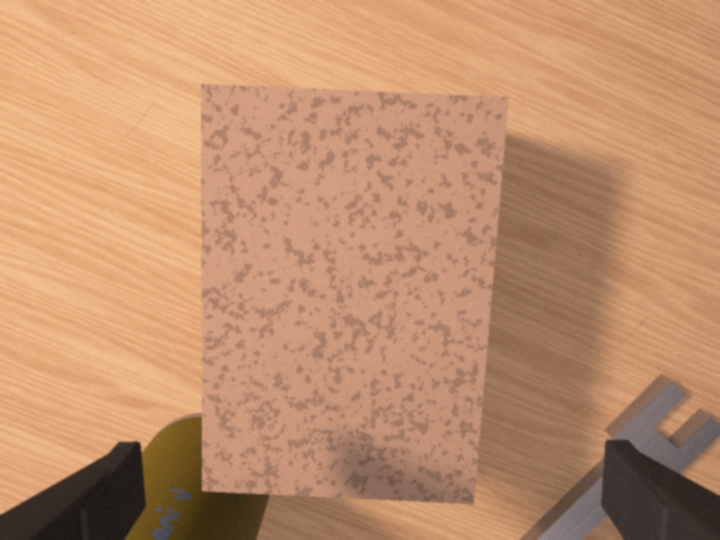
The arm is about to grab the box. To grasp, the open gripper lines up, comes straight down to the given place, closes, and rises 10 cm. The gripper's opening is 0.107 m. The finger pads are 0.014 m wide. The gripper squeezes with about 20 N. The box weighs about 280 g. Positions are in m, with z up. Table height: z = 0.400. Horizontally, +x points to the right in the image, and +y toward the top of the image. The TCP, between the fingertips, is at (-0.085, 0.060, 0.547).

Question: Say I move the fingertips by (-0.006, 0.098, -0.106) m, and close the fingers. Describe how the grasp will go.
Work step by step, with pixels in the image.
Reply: Open fingertips: (216, 95) and (495, 91)
Their height above the table: 0.040 m
Way in: clear.
The fingers overlap it by 0.046 m from their tips.
Width at the pads: 0.094 m
Once gripped, the pads press on it head-on.
Weight: about 280 g
Center of mass: (349, 281), 0.068 m horizontally from the middle of where it's gripped
The pads can hold that.
Answer: It's held firmly, and lifts cleanly.

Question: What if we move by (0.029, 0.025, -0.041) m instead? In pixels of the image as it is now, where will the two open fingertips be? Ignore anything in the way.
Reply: (287, 324) and (651, 321)

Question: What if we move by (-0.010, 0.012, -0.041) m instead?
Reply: (161, 367) and (519, 364)

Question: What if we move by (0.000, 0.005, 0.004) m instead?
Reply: (137, 463) and (611, 461)

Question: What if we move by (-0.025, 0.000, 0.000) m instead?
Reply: (39, 473) and (495, 472)

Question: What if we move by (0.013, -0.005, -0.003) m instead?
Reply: (201, 486) and (648, 484)
